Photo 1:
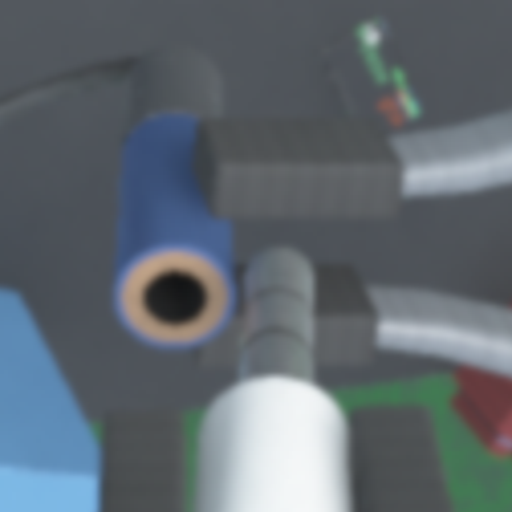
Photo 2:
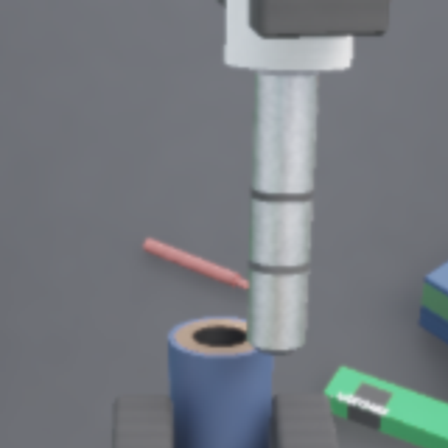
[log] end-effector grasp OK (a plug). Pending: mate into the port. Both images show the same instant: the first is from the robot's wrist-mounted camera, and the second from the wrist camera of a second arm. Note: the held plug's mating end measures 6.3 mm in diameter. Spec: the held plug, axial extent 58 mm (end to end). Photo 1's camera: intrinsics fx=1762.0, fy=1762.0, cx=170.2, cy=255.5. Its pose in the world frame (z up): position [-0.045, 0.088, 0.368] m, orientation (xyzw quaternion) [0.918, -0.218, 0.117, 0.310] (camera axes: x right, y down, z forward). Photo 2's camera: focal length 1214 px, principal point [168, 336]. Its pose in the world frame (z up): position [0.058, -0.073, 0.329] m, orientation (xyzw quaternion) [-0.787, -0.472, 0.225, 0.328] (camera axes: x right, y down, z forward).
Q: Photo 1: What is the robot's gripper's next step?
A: Tilt the plug's back end 4 deg right and 2 deg to the far side, pivoting on its tip. Move the plug 10.5 mm left and 3.9 mm to the far side. Then slide it straight in.
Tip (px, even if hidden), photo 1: [279, 271]
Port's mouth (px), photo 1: [175, 297]
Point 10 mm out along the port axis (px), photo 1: [175, 351]
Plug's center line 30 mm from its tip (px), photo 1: [274, 442]
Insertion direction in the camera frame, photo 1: [0.00, -0.49, 0.87]
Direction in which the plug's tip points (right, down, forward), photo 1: [0.07, -0.46, 0.88]
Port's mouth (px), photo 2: [220, 336]
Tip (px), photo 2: [275, 348]
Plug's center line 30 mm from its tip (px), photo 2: [287, 63]
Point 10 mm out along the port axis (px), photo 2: [221, 254]
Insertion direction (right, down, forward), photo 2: [0.01, 0.92, 0.38]
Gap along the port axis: 2.6 mm
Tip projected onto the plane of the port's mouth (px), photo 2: [274, 370]
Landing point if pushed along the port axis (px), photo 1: [277, 258]
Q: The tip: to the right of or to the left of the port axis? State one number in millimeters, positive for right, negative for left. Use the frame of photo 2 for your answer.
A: 6.1
